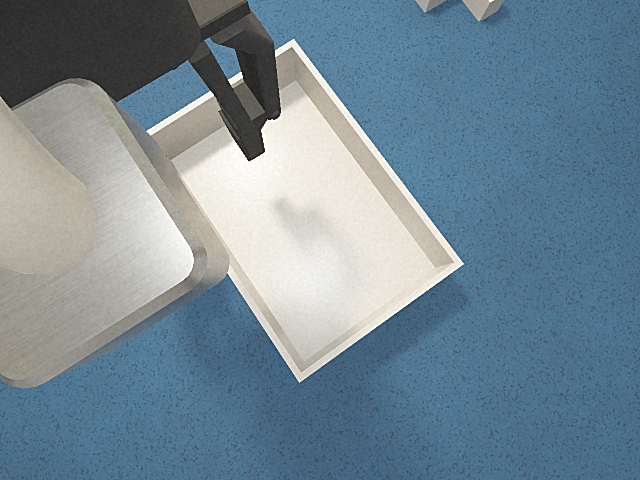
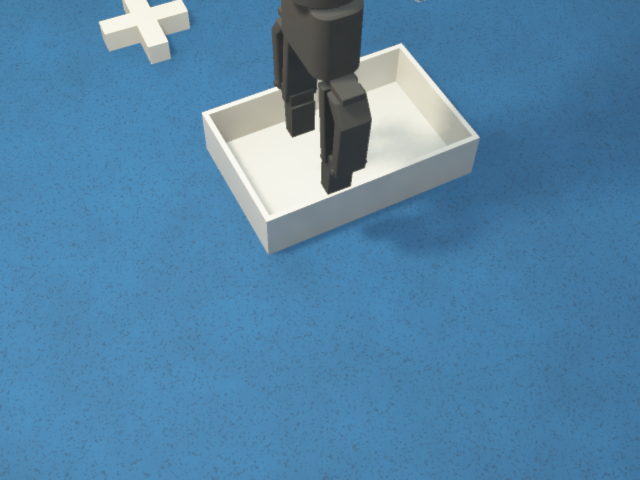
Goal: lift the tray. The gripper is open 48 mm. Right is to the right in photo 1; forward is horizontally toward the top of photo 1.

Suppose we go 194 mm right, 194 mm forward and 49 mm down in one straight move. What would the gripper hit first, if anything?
The tray
